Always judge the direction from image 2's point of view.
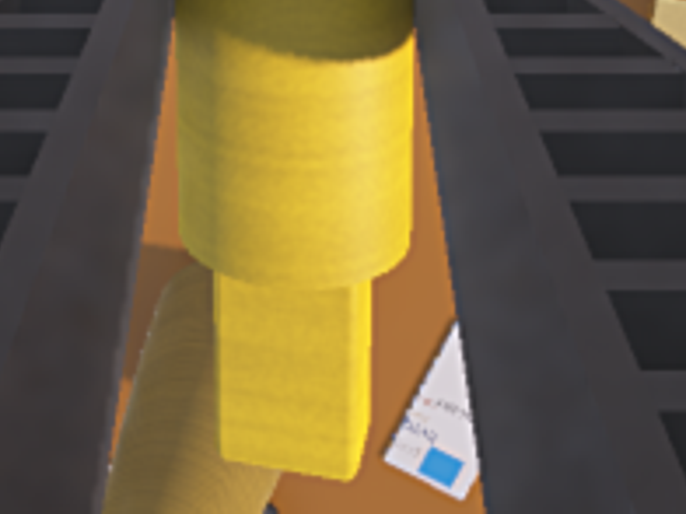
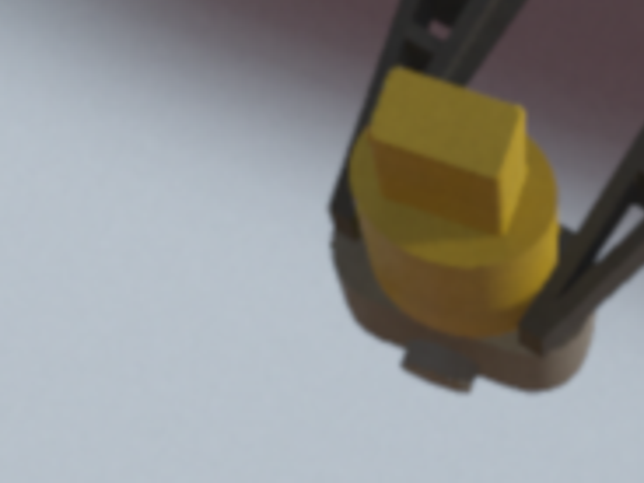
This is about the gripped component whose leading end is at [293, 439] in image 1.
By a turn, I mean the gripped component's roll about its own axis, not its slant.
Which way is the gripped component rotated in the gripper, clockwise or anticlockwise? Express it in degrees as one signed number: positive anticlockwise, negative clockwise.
13

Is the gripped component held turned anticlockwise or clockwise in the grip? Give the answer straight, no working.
Anticlockwise
